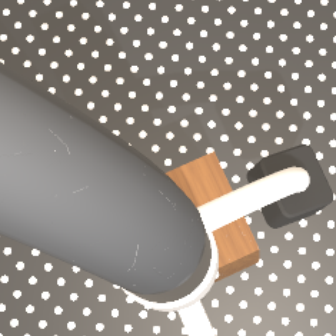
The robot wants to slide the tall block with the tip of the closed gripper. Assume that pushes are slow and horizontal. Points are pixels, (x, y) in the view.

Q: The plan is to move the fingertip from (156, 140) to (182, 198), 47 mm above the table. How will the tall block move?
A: It slides, and turns counterclockwise by about 10° (seen from above).
